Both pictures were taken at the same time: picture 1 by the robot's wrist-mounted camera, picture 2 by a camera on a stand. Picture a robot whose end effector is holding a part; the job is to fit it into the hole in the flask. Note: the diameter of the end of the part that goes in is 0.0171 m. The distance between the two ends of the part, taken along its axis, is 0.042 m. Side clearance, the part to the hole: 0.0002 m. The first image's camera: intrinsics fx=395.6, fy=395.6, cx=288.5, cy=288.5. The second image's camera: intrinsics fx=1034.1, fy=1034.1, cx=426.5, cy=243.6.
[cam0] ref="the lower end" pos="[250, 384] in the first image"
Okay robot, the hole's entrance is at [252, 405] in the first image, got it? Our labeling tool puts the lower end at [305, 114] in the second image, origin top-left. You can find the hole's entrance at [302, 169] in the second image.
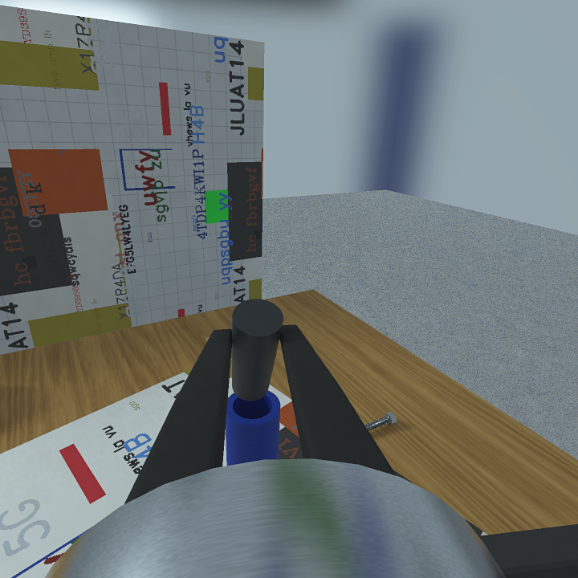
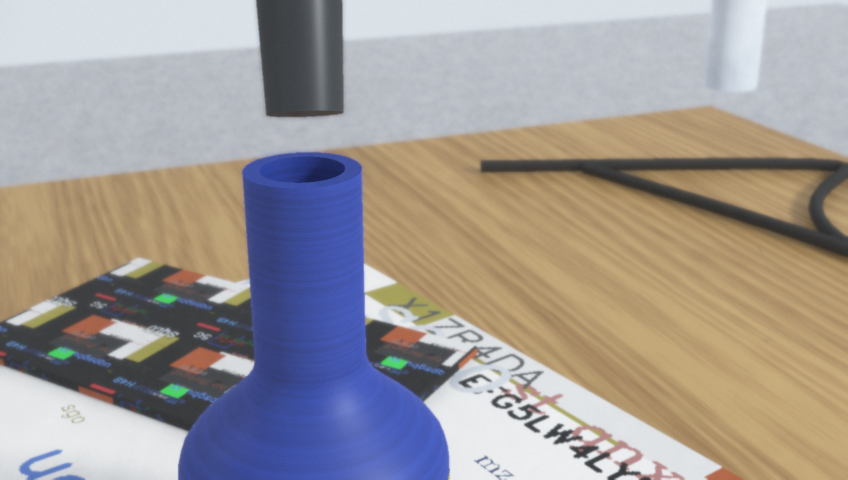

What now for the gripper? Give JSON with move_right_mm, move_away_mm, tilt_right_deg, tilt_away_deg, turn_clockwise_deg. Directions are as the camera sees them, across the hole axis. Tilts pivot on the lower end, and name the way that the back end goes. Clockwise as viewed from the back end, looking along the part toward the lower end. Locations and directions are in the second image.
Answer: {"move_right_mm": -1.0, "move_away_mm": -0.5, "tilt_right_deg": 0, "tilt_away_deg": -19, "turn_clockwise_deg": 0}
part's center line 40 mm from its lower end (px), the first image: [257, 320]
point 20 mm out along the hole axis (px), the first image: [252, 366]
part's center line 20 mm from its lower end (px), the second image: [300, 13]
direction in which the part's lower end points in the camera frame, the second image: [0.05, 1.00, 0.05]
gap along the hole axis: 11.3 mm
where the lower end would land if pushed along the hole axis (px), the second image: [307, 168]
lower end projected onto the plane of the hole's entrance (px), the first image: [250, 406]

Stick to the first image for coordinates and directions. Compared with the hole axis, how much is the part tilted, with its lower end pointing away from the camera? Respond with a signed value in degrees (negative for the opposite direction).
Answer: 19

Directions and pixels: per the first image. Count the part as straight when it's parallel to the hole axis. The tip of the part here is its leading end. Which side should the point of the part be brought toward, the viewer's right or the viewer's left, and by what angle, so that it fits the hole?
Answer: The viewer's right, 4°

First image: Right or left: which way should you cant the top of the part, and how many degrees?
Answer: Left, 4 degrees
